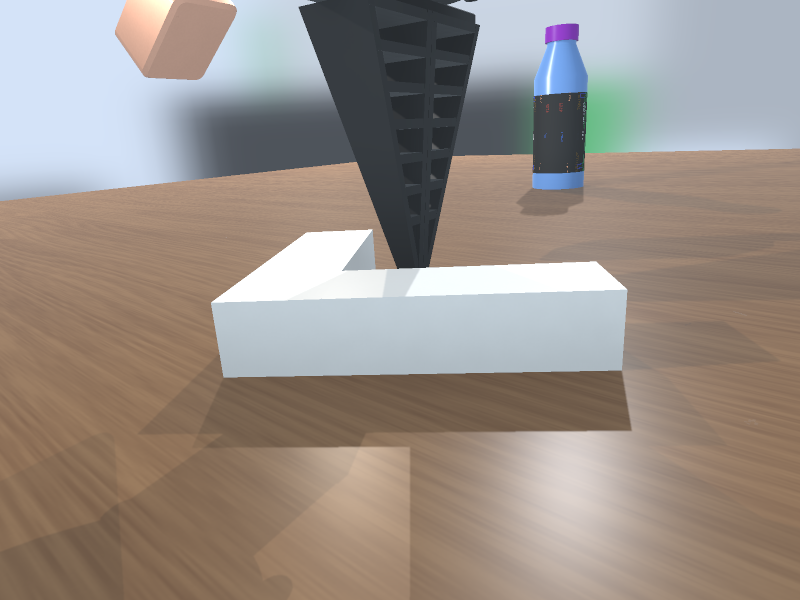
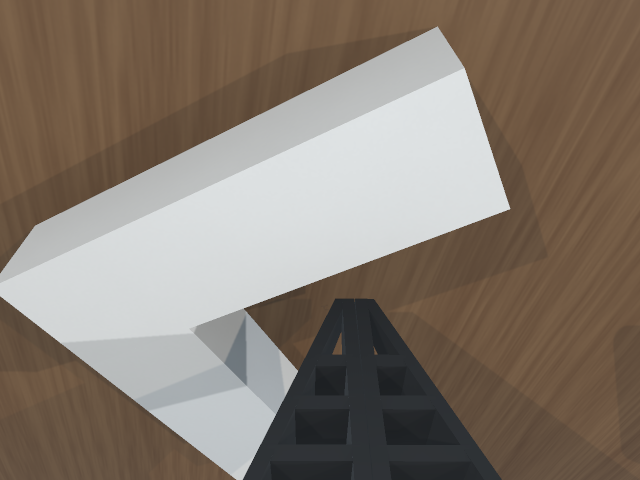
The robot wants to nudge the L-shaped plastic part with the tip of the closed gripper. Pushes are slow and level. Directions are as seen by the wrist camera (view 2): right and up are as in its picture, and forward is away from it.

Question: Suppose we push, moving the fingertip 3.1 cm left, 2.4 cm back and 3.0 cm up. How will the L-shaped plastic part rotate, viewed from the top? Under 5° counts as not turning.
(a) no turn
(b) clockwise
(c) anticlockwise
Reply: c

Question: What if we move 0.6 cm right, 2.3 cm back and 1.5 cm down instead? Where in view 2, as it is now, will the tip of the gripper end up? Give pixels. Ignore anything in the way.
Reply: (391, 403)
